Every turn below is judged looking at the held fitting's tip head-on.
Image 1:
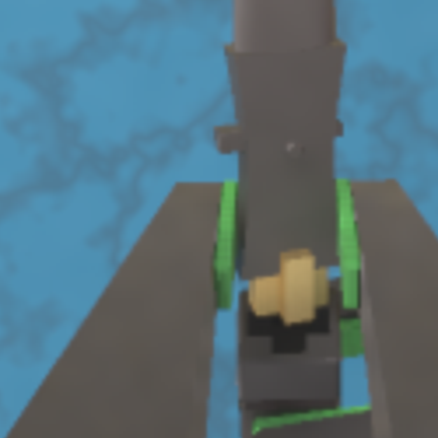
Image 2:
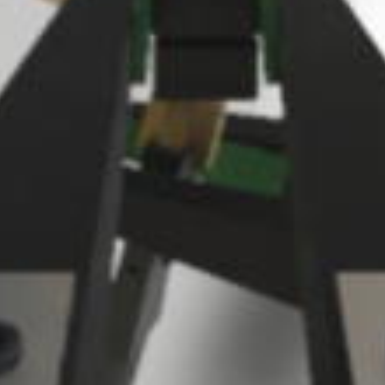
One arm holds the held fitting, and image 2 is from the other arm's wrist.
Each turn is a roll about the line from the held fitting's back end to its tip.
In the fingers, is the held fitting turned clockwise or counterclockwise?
clockwise

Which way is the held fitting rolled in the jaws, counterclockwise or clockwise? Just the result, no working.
clockwise
